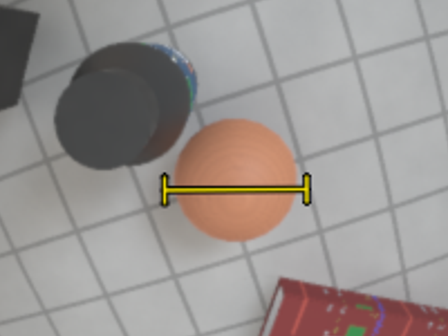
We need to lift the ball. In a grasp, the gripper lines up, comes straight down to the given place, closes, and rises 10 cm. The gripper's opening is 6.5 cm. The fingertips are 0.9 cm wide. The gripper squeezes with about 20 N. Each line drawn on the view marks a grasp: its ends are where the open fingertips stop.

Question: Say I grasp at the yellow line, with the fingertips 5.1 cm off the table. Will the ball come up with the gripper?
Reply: No
